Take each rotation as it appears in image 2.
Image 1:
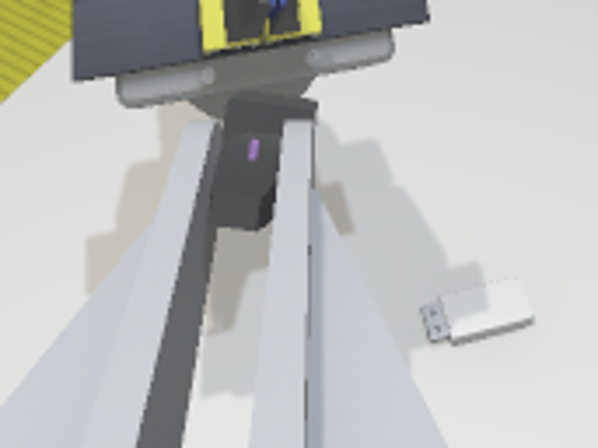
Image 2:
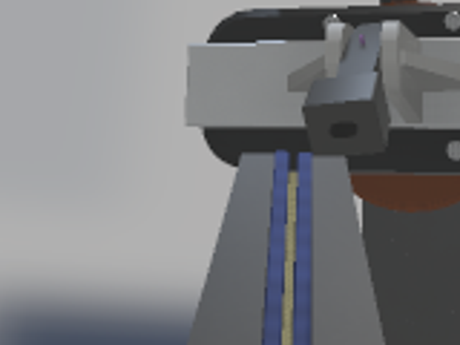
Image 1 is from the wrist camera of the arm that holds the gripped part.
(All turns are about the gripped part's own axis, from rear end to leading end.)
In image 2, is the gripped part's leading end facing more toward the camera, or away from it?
Toward
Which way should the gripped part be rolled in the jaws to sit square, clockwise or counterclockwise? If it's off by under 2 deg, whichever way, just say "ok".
Clockwise
